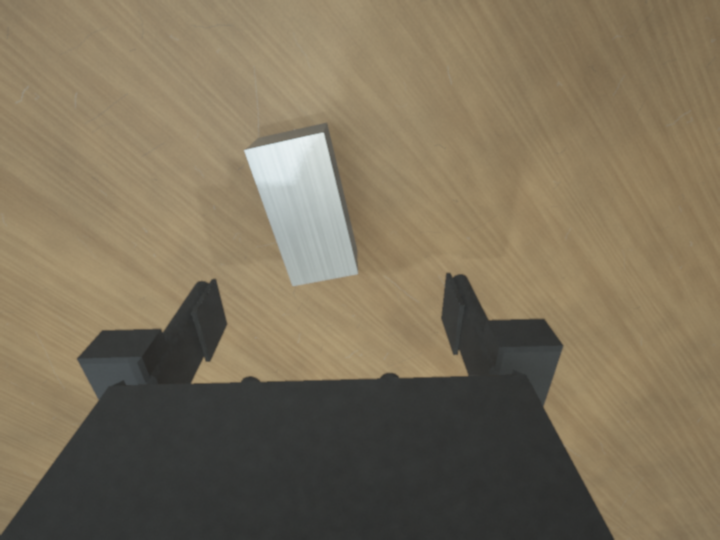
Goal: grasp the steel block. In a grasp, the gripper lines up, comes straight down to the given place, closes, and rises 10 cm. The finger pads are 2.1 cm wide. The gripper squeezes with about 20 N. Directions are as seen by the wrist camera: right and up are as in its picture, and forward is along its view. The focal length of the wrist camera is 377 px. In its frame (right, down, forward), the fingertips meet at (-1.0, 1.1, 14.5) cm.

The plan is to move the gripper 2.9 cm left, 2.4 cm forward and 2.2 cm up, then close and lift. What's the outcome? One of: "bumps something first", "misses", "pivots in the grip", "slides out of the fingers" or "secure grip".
secure grip

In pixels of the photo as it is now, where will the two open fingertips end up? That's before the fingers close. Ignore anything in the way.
(177, 247) and (366, 242)

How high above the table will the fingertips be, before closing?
1.4 cm

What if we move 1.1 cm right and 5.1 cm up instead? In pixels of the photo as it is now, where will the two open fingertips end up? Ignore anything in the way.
(251, 168) and (472, 162)

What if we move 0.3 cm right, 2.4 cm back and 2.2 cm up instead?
(203, 240) and (468, 233)

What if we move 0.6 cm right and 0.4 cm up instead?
(237, 292) and (458, 286)

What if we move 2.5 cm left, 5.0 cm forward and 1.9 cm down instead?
(209, 329) and (373, 325)

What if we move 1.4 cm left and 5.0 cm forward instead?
(230, 293) and (394, 289)

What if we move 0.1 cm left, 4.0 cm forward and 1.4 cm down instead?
(250, 322) and (422, 318)

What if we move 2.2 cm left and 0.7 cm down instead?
(165, 319) and (386, 313)
